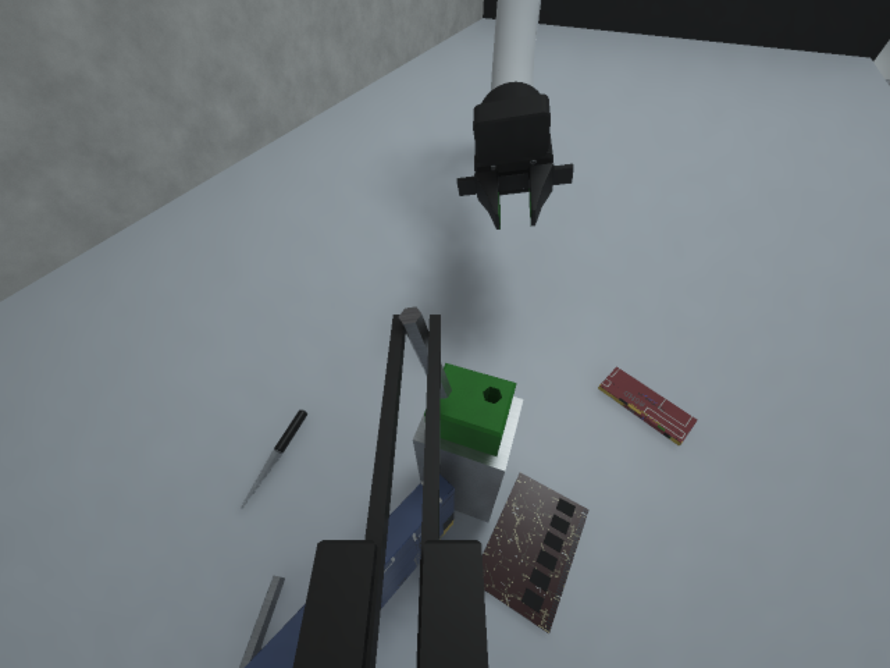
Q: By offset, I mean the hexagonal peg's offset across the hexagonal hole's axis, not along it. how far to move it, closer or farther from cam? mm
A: farther, 6.3 mm
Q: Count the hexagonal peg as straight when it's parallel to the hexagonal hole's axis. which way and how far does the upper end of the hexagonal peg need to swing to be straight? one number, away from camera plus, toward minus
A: +2°
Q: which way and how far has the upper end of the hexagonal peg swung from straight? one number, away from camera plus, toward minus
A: -2°
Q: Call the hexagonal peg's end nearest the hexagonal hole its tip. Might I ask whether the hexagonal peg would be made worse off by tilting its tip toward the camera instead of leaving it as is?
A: No
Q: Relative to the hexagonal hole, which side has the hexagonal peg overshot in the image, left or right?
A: Left
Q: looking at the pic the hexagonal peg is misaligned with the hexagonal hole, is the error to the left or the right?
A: to the left
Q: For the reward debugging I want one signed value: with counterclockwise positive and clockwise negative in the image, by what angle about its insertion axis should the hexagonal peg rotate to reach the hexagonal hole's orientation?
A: -20°
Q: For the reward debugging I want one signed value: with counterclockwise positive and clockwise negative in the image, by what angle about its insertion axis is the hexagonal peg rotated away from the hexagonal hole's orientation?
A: 20°
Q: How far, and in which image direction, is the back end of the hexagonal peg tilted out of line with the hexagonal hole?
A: 11° to the left
